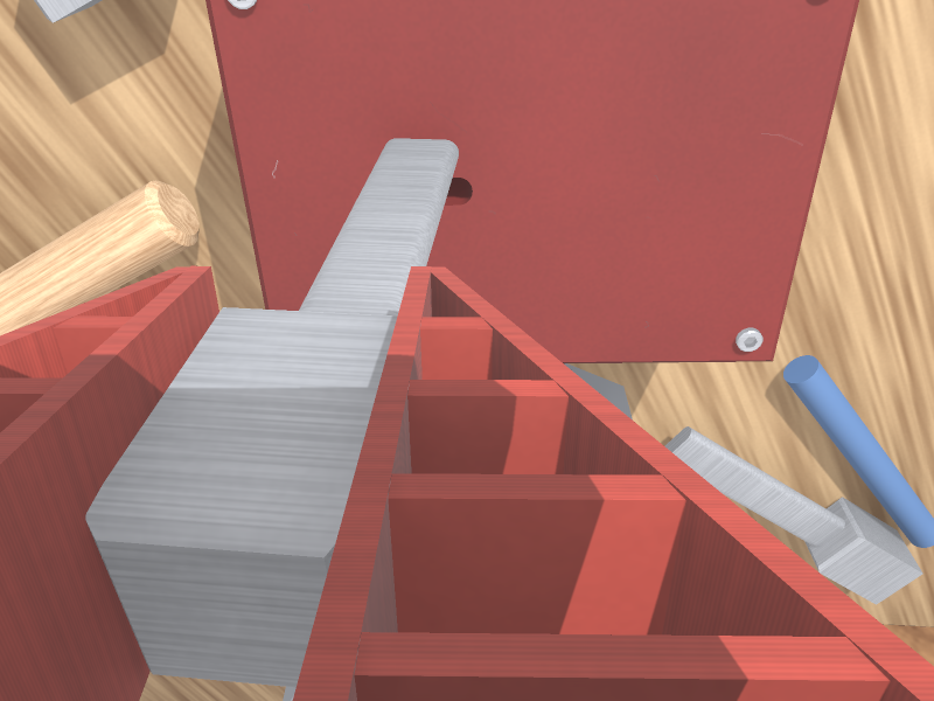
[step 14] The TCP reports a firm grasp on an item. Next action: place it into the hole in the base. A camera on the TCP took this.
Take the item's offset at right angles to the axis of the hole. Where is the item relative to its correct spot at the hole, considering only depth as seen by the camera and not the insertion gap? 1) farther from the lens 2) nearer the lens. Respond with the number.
2
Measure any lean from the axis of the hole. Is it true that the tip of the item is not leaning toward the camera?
No
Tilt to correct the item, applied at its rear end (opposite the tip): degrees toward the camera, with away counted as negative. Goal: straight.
3°
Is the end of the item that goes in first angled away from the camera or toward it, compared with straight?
toward
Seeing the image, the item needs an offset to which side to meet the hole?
The right
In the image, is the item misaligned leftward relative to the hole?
Yes
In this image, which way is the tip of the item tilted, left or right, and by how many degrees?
Right, 5 degrees
